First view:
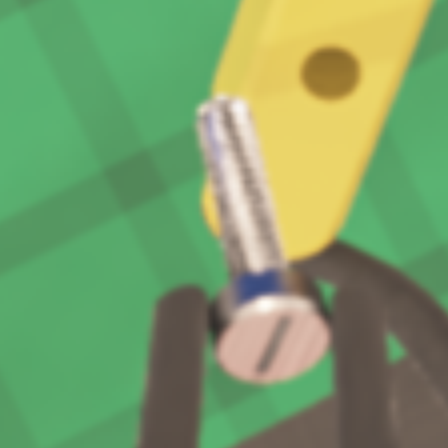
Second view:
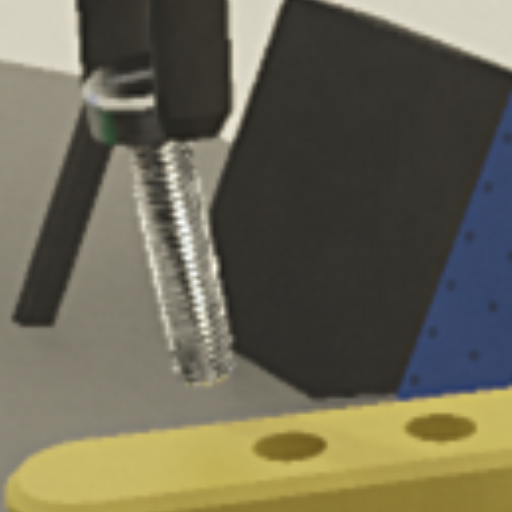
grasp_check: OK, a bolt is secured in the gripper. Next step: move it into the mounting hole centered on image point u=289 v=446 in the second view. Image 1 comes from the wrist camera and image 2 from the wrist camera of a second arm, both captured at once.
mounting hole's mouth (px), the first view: (330, 73)
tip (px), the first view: (224, 115)
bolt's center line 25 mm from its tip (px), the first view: (269, 326)
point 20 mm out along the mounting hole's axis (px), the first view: (338, 188)
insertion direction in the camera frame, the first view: [0.00, -0.40, 0.92]
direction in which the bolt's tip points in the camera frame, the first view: [-0.17, -0.58, 0.80]
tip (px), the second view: (205, 370)
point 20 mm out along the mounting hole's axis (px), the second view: (279, 198)
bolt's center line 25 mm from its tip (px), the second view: (149, 97)
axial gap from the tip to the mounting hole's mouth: 3.9 mm
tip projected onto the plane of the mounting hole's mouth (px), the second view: (207, 414)
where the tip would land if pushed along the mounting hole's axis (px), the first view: (225, 95)

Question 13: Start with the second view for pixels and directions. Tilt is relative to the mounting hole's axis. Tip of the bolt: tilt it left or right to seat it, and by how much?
Left by 7°

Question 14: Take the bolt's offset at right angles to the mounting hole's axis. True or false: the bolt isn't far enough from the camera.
False

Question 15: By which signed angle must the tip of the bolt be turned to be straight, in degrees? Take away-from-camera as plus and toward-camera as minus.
-15°

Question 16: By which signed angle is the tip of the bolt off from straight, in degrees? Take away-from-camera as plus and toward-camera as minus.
+15°
